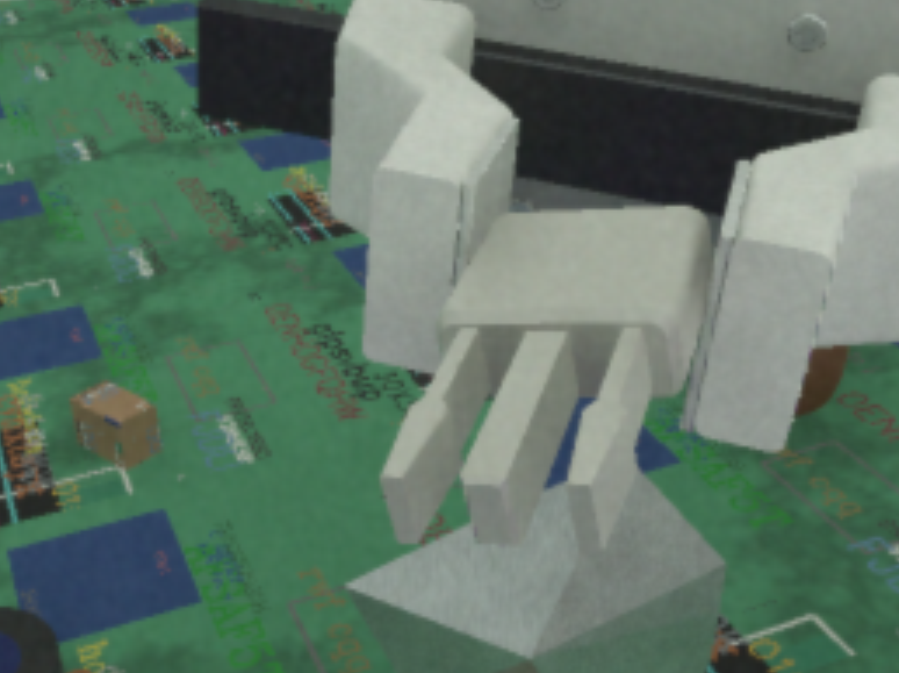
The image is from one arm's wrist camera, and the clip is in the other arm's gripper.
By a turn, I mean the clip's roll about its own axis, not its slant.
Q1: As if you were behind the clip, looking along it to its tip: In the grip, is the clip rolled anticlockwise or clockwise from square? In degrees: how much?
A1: Clockwise, 16 deg
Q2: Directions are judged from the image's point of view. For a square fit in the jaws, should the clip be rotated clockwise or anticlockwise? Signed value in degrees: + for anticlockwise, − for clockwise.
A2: -16
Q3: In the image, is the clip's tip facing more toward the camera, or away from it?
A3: Toward
